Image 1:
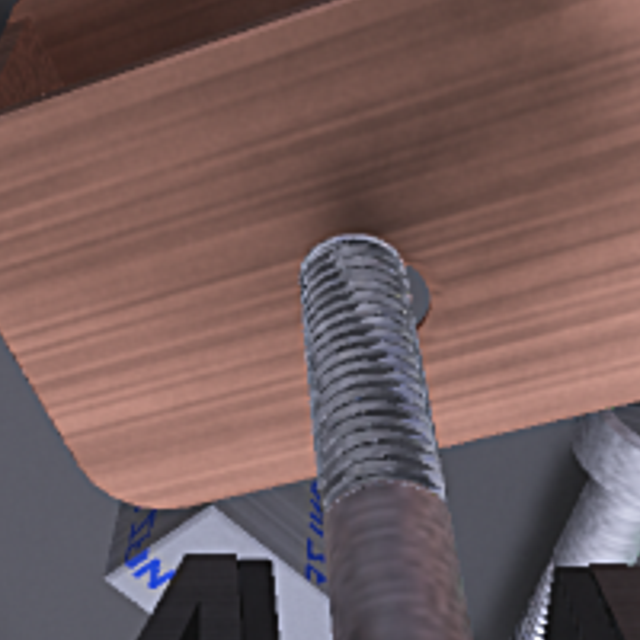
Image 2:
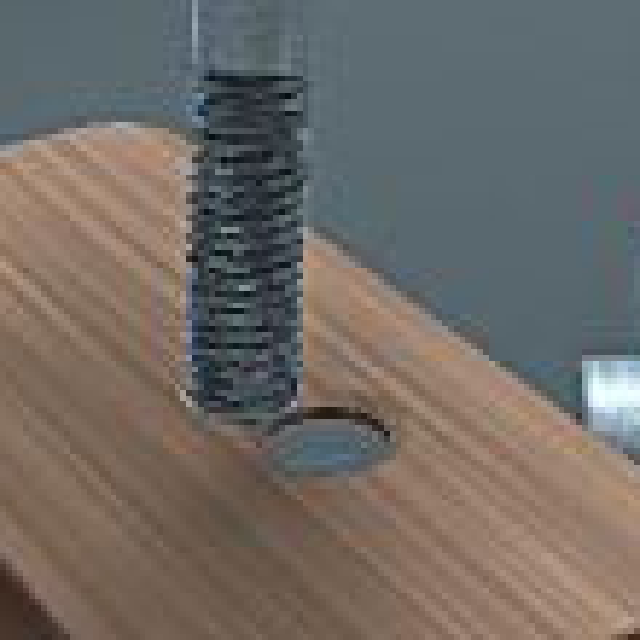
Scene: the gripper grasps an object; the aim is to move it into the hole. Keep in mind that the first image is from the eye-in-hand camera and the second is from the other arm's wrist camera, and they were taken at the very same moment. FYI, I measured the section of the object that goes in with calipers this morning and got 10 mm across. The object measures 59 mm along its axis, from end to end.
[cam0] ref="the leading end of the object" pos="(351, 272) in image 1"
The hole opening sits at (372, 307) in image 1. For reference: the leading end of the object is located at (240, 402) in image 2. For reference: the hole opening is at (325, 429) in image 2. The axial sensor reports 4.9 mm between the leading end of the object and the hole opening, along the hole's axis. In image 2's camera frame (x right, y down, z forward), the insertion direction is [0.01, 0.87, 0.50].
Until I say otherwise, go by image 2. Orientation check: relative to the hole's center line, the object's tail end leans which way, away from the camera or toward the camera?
away

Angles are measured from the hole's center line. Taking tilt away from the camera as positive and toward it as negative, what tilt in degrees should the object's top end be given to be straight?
-7°

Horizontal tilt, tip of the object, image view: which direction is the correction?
Right

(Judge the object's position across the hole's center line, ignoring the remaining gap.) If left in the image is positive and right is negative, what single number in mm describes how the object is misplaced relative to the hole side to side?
+7.2 mm

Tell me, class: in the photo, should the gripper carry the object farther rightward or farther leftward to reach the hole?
It should carry it farther rightward.

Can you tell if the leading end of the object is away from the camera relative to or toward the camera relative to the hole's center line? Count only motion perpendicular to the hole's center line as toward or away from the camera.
toward

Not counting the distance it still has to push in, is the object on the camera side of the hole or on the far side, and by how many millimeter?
On the camera side, 3.2 mm.
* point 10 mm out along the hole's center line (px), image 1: (371, 371)
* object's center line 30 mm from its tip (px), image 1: (386, 525)
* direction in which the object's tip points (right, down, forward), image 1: [0.02, -0.59, 0.80]
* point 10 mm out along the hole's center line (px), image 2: (323, 328)
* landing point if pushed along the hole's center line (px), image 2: (242, 452)
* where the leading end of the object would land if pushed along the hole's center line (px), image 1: (352, 242)
